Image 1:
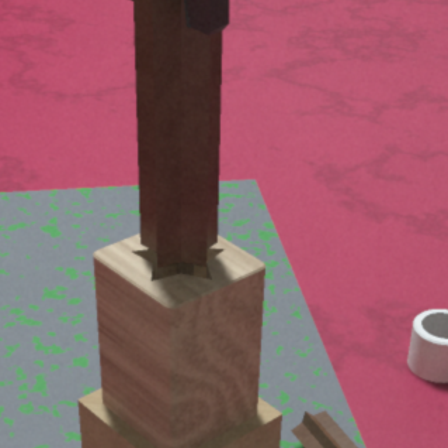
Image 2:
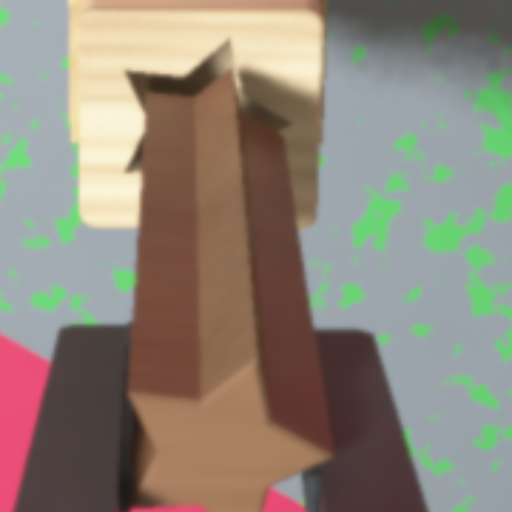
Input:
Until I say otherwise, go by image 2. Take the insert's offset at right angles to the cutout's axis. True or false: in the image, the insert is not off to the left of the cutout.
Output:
True
